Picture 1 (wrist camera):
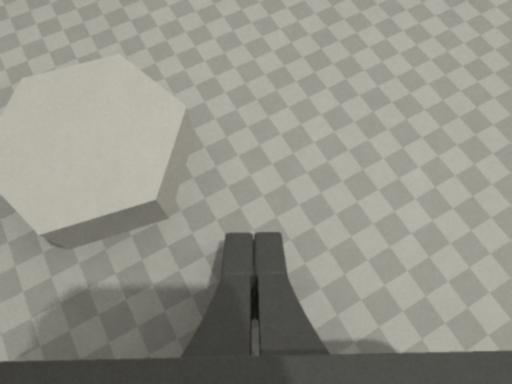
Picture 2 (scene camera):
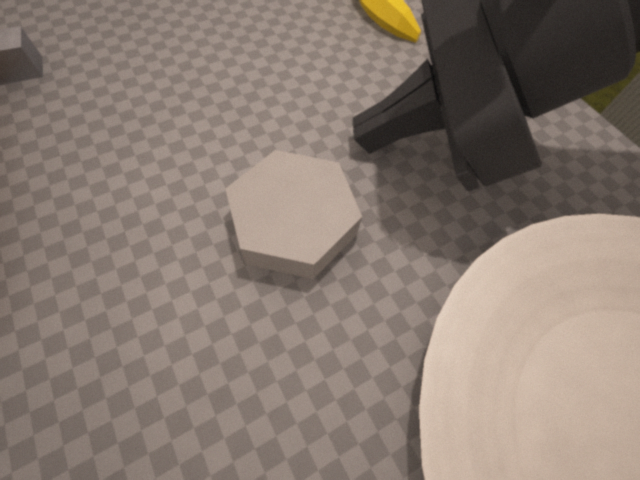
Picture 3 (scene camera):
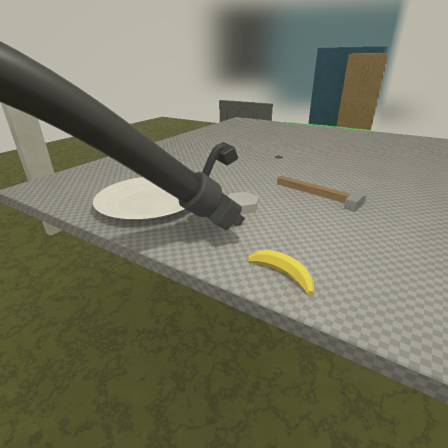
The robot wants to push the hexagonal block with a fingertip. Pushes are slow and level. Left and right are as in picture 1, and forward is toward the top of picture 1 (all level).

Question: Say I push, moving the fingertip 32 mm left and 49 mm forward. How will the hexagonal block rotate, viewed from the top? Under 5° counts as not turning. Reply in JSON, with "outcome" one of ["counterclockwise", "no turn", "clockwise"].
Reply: {"outcome": "counterclockwise"}

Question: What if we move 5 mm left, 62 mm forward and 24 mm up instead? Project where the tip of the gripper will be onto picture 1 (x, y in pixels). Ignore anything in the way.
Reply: (241, 67)
